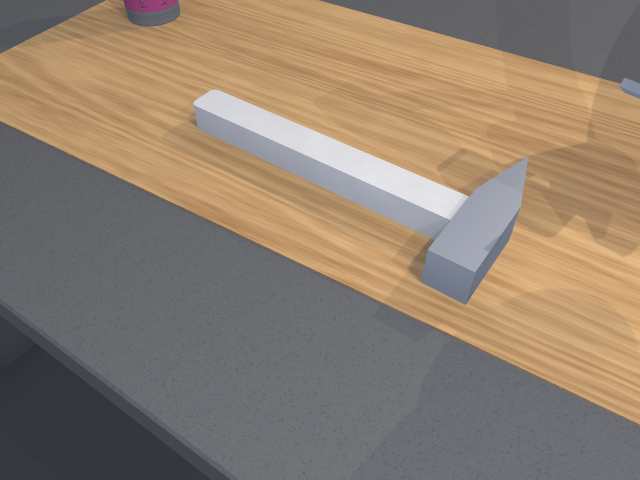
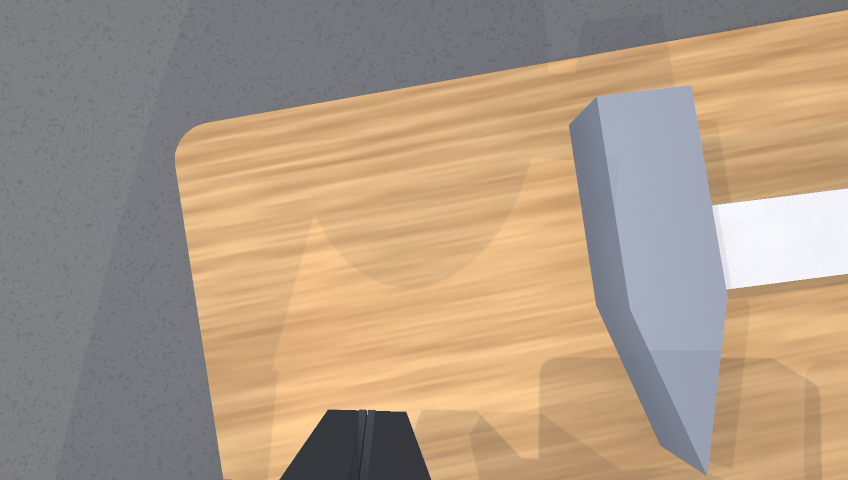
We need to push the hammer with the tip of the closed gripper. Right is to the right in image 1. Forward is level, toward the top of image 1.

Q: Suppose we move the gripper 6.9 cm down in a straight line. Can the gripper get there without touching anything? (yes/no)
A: no
